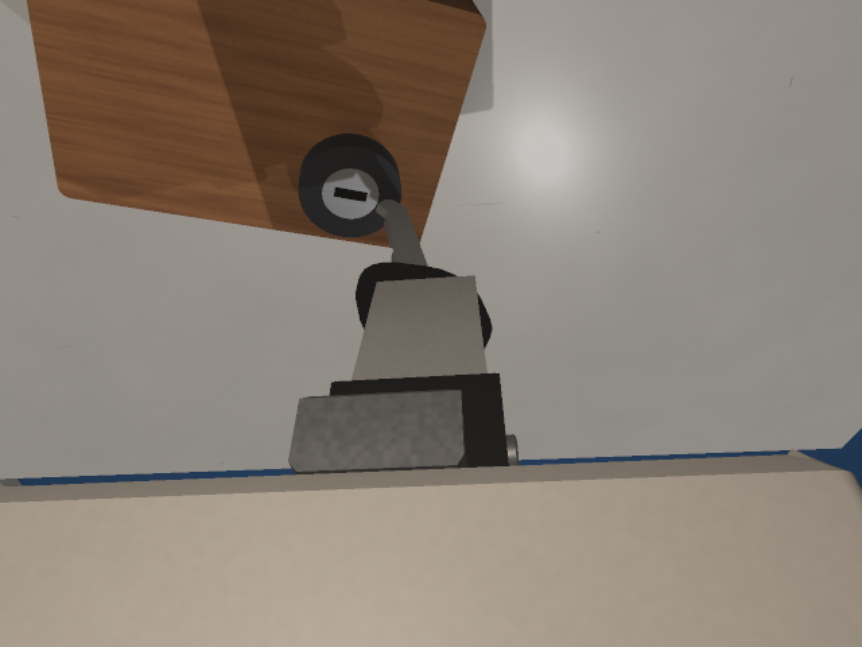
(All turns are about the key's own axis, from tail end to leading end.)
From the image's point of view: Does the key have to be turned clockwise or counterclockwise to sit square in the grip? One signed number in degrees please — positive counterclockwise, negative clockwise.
23
